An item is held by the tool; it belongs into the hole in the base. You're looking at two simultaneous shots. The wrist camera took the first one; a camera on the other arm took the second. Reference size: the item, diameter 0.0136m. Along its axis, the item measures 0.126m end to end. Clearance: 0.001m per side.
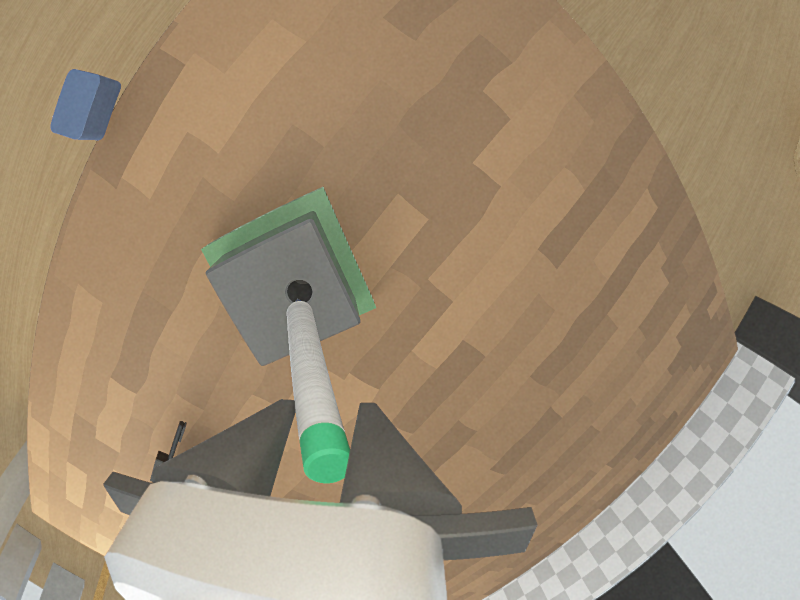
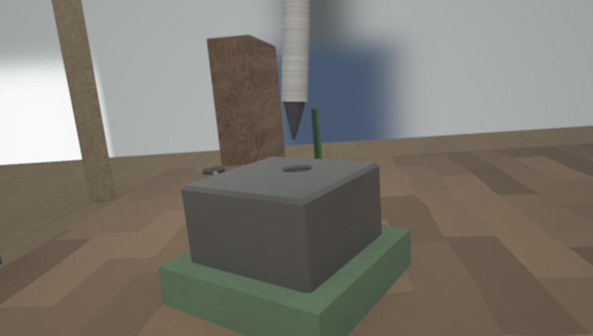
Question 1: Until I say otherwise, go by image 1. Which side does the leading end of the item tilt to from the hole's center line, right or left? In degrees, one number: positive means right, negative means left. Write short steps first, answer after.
Leading end at (297, 299)
50 mm back along its center line: (303, 340)
If it were straight, that would be at (290, 340)
The difference has a component of 13.0 px right
At about 2.28 px/mm, that's 13.0 / 2.28 = 5.7 mm
Its back end leans asin(5.7 / 50) = 7° that way, so its leading end points left
Answer: -7
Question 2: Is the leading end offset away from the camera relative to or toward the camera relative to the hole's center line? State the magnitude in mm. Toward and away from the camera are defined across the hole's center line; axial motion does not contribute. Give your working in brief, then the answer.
Image 1: leading end at (297, 299), hole at (299, 292)
Image 2: leading end at (293, 139), hole at (297, 168)
Let g be the gap along the axis, d the offset away from image 1's camera, and s the offset to the right in image 1
s ≈ -0.3 mm
In image 1 it looks 4.2 mm out along the axis: 0.34 g + 0.94 d = 4.2
In image 2 it looks 15.0 mm out along the axis: 0.98 g - 0.2 d + 0.06 s = 15.0
Solving: g = 15.1 mm, d = -1.0 mm
Answer: toward, 1.0 mm
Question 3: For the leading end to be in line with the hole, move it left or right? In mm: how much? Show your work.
Leading end at (297, 299), hole at (299, 292)
Gap along the axis ≈ 15.1 mm
Pushed straight in, it lands at (299, 290)
Its miss has a component of 0.5 px left
Scale that way ≈ 1.65 px/mm
Offset = 0.5 / 1.65 = 0.3 mm
Answer: right, 0.3 mm
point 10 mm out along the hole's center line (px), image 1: (298, 298)
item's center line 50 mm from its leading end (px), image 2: (295, 41)
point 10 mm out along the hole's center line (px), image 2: (295, 149)
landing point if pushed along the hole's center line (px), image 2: (296, 168)
